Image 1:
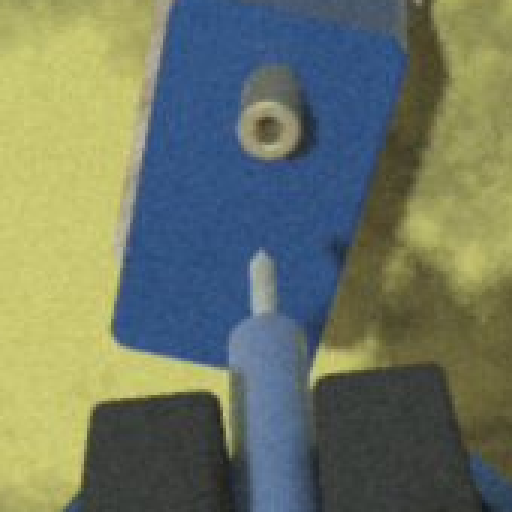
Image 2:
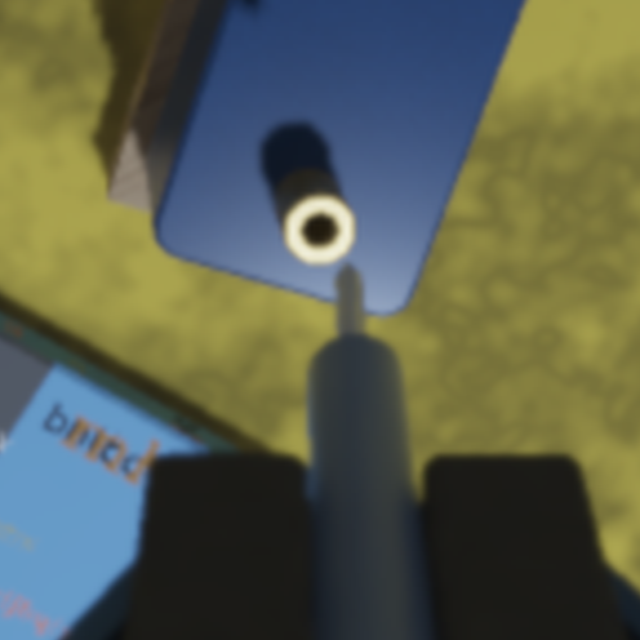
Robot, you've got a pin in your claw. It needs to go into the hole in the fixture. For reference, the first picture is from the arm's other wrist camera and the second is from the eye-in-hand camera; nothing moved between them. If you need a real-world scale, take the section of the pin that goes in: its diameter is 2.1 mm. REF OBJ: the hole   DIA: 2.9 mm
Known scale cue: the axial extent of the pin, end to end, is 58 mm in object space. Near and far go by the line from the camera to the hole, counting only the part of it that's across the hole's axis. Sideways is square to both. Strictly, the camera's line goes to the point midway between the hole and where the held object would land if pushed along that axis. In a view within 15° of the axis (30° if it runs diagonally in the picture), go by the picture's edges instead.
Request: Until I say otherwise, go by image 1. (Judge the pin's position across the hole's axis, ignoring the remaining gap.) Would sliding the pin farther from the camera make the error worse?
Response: Yes
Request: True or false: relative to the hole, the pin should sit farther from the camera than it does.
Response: False
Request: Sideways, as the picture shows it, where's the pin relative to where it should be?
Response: Too far right
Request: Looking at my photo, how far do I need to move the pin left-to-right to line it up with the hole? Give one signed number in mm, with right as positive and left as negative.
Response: -1 mm
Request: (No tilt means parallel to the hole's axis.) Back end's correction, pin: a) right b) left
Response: b
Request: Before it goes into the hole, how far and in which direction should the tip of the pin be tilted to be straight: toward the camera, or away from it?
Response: 7° toward the camera
